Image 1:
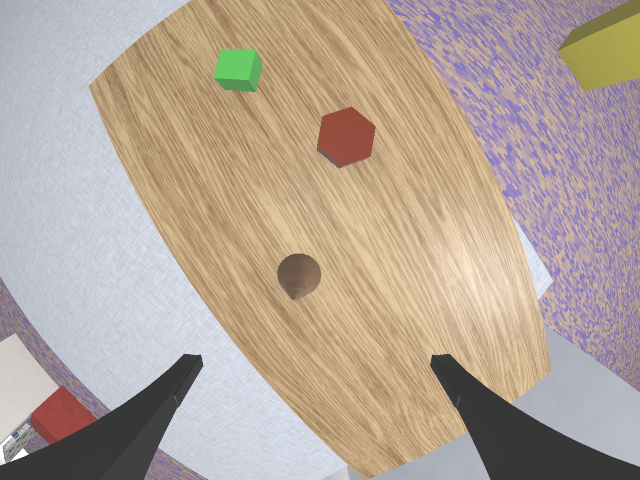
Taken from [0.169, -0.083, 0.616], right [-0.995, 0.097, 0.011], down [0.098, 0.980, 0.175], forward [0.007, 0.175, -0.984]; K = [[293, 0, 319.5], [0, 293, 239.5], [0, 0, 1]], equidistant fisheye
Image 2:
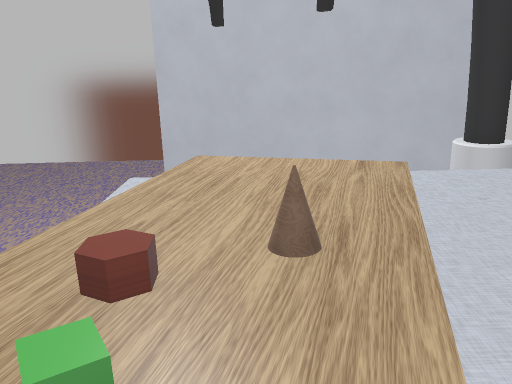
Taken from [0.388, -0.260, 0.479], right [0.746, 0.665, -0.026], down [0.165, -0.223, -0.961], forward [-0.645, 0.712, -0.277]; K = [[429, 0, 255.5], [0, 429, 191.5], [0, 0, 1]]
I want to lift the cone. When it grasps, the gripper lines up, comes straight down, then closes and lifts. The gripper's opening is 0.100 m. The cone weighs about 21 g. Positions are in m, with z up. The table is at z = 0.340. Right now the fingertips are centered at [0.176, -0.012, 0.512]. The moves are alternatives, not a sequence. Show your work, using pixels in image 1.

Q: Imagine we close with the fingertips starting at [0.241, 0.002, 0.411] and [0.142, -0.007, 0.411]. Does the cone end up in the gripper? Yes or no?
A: Open fingertips: [234, 310] and [362, 288]
Their height above the table: 0.071 m
Way in: clear.
Between the pads: nothing. They close 0.004 m short of it.
Answer: No

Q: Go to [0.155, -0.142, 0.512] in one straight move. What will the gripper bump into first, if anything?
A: Path of the gripper's tip: [316, 366] to [336, 34]
Height above the table: 0.172 m to 0.172 m
Nothing is in the way.
Answer: Nothing

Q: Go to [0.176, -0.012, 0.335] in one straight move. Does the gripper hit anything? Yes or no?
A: Path of the gripper's tip: [316, 366] to [316, 261]
Height above the table: 0.172 m to -0.005 m
After 0.173 m, a finger hits the table at [367, 260].
Answer: Yes
